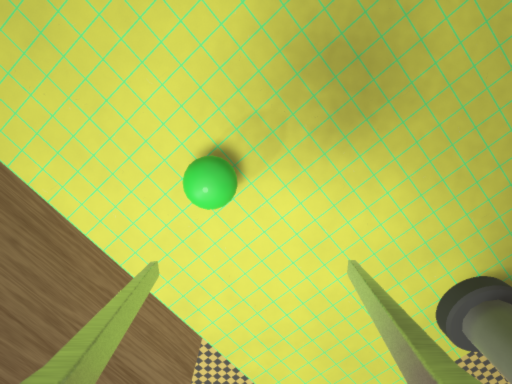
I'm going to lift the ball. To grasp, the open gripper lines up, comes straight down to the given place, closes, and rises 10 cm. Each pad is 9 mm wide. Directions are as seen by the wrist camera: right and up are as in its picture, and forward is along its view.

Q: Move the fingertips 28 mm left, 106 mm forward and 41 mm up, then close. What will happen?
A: It's held firmly, and lifts cleanly.

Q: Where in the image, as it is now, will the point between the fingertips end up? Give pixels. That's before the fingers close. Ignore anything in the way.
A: [223, 186]

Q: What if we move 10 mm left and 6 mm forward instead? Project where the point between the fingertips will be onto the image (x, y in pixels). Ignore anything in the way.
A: [233, 263]

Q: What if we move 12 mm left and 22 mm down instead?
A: [228, 312]

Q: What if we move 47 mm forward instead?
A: [253, 246]

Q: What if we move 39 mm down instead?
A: [252, 347]
